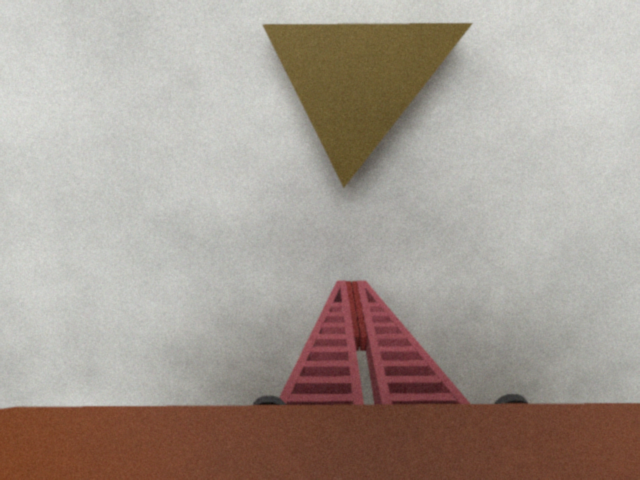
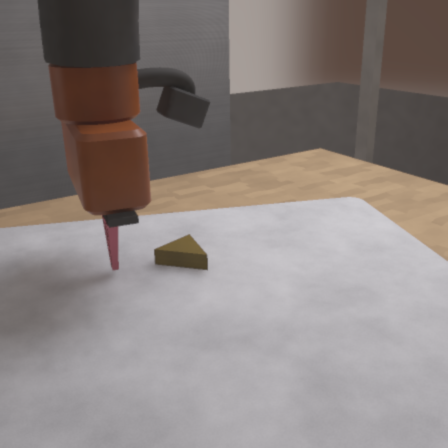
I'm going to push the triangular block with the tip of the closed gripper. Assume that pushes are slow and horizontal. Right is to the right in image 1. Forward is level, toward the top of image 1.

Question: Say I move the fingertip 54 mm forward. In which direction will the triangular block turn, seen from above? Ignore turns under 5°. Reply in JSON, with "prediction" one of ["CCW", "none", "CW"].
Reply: {"prediction": "CW"}

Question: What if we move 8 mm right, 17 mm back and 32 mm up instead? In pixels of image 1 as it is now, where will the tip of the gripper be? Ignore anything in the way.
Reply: (390, 407)

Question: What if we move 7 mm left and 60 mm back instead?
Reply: (326, 432)
